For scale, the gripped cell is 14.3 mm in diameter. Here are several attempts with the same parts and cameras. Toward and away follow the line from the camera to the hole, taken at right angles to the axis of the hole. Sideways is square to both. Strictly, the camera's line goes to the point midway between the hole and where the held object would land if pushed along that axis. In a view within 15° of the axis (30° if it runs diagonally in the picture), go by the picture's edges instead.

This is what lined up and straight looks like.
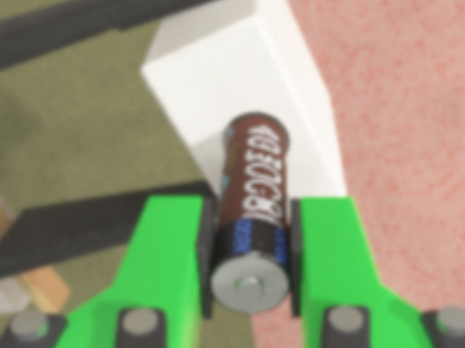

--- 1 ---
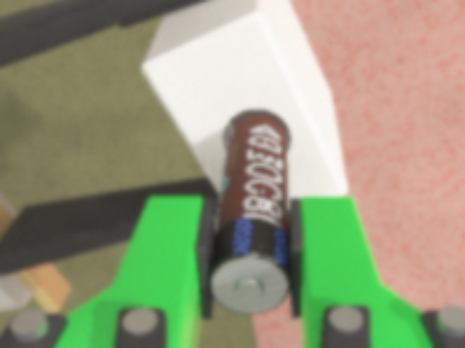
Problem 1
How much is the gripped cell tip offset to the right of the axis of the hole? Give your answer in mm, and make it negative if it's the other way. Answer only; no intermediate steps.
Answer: +0.1
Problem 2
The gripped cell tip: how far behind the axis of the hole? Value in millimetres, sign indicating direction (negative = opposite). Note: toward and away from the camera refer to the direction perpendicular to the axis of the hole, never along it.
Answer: +0.4
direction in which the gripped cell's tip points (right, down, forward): [-0.01, -0.60, 0.80]

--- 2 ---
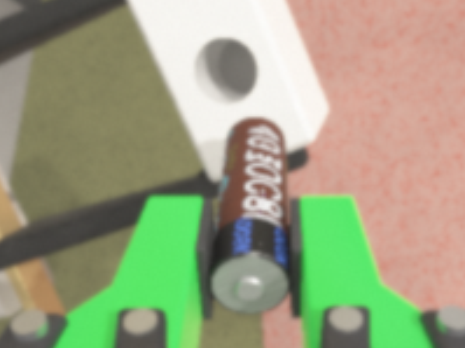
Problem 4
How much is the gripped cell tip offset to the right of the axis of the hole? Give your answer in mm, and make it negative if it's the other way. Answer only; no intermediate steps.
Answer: +9.2
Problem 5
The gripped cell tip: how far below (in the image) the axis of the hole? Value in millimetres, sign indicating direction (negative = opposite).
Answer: +15.8
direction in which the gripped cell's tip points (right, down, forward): [-0.02, -0.59, 0.81]

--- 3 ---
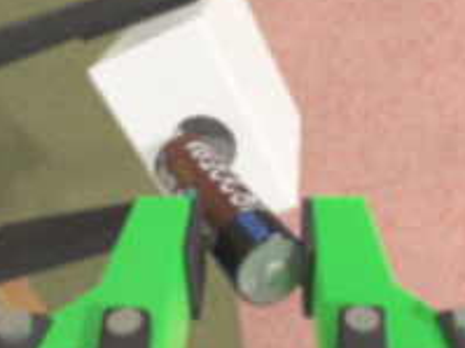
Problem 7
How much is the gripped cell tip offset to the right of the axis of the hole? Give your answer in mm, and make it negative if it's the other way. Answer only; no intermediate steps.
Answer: -3.1
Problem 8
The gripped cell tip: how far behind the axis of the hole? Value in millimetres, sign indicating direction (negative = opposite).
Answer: +4.1
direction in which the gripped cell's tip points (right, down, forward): [-0.44, -0.44, 0.78]

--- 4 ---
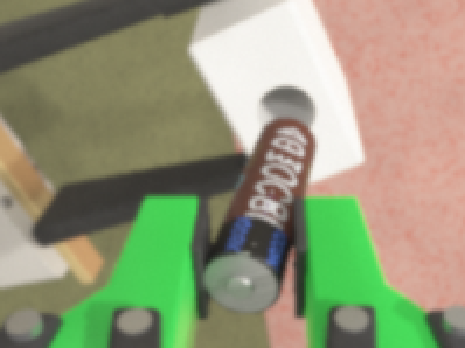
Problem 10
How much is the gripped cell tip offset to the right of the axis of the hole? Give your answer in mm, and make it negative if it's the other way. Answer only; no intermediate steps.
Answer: 0.0
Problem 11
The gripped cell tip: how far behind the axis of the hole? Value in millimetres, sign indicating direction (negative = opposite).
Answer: -3.9
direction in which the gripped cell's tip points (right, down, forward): [0.16, -0.58, 0.80]

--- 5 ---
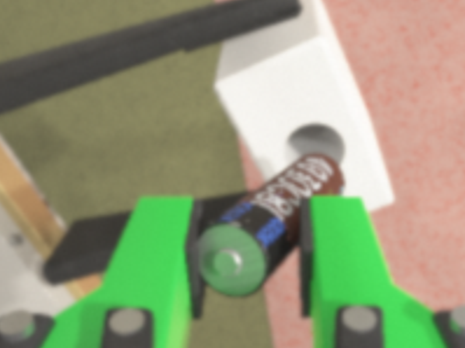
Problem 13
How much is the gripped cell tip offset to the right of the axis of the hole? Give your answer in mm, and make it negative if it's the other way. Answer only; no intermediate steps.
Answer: -0.2
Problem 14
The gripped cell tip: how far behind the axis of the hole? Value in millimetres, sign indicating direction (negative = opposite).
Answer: +0.5
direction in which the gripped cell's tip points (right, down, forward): [0.34, -0.32, 0.88]

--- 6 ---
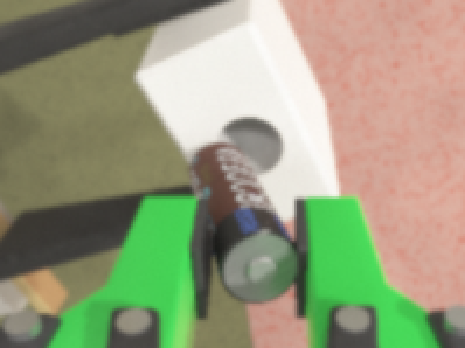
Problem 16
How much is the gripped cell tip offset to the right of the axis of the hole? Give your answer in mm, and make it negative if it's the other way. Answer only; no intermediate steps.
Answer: -7.0
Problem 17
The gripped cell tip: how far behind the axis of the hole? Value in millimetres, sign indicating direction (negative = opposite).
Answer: +6.0
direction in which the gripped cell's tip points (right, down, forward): [-0.25, -0.40, 0.88]

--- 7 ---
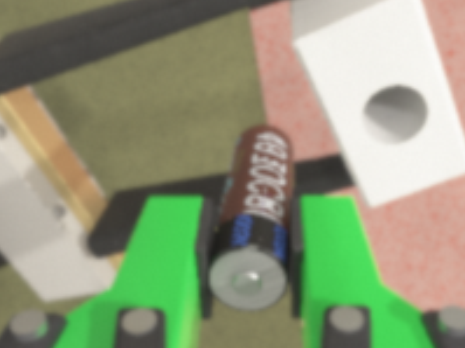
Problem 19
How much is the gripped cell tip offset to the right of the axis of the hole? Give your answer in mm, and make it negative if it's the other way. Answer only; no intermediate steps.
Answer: -32.5
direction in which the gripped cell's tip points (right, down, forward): [0.02, -0.53, 0.85]
